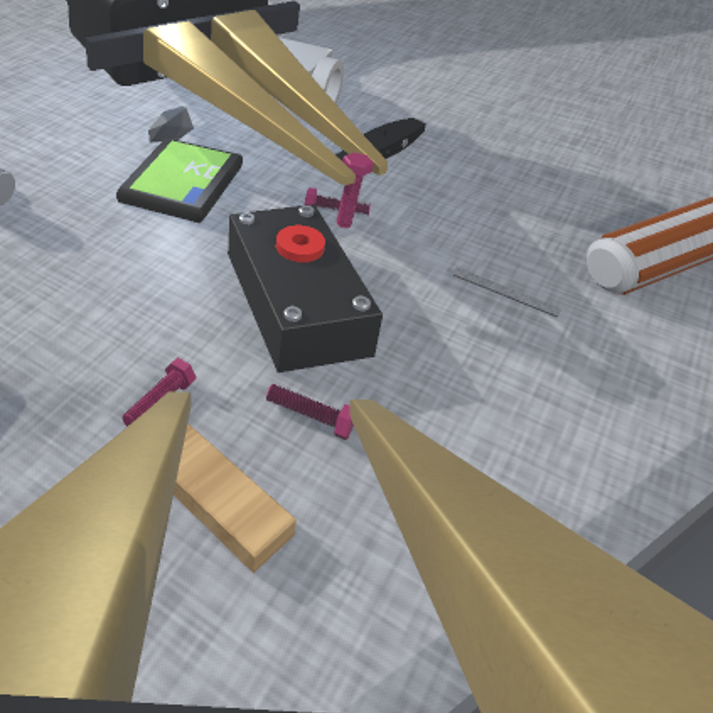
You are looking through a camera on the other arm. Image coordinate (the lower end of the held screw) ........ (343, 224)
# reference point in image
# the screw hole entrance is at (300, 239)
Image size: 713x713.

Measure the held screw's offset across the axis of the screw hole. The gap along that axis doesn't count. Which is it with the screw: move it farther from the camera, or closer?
Move it closer to the camera, 7.2 mm.

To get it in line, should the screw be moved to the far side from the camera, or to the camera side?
To the camera side, 7.2 mm.

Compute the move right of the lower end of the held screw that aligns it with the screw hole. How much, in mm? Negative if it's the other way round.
-14.7

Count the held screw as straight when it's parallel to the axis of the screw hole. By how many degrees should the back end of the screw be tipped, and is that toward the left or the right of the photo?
4°, toward the left.

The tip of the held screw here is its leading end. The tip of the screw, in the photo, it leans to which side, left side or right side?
left
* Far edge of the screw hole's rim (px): (301, 234)
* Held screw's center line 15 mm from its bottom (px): (351, 189)
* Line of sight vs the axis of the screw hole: 53 degrees
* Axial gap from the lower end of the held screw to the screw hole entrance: 4.3 mm
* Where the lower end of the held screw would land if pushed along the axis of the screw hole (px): (342, 233)
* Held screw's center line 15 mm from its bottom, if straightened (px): (348, 190)
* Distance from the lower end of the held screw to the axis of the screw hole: 16.3 mm
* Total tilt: 6 degrees
